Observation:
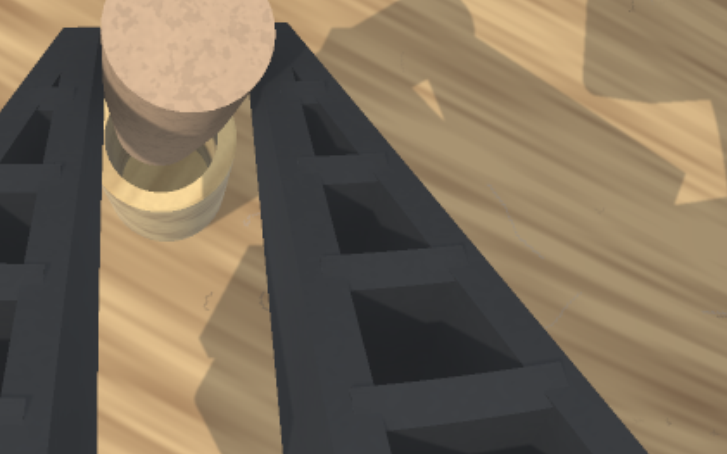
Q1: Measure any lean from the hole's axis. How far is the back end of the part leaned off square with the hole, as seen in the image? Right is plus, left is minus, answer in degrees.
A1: 6°
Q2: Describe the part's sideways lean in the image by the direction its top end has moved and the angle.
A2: Right, 6°
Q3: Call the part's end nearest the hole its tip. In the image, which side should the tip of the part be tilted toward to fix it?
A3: Right
